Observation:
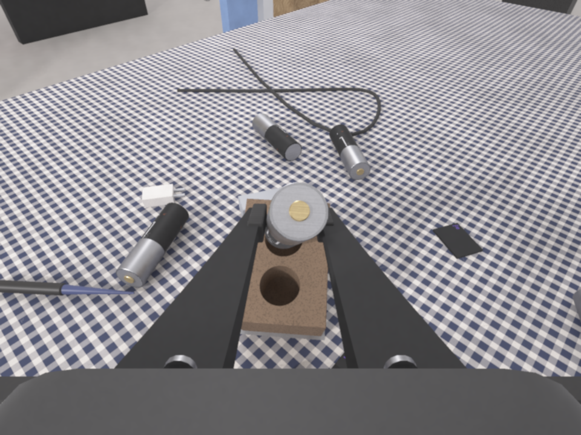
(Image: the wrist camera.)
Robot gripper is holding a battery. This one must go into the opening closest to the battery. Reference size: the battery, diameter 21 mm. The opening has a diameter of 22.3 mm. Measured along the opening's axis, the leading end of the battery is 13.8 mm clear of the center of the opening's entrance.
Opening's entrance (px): (283, 238)
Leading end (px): (283, 229)
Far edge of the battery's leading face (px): (281, 210)
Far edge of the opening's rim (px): (281, 220)
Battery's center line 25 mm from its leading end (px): (287, 224)
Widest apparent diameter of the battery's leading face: 39 px
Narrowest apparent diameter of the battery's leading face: 38 px
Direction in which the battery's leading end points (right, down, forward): [-0.10, 0.12, 0.99]
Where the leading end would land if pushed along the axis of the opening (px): (284, 238)
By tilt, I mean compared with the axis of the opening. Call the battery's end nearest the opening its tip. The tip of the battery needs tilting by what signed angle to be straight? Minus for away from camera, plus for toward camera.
+16.9°
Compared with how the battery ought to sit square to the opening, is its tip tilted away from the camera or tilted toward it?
Away from the camera
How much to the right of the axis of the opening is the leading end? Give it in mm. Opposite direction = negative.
0.4
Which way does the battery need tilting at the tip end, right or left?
Right
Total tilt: 17.6°
